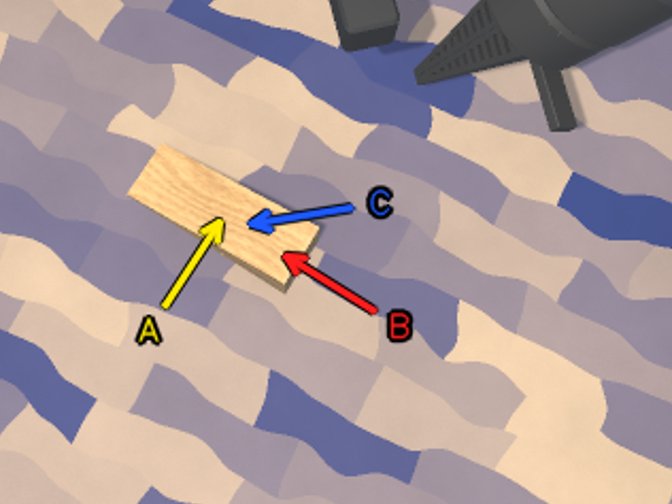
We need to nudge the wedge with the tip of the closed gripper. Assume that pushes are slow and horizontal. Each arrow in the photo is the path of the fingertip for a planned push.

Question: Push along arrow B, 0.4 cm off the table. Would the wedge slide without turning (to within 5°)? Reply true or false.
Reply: true

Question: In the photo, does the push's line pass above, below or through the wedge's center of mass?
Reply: Through it

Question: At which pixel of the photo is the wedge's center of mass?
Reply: [243, 227]

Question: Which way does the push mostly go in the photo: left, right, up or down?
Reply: left

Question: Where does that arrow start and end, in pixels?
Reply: From [373, 310] to [286, 256]
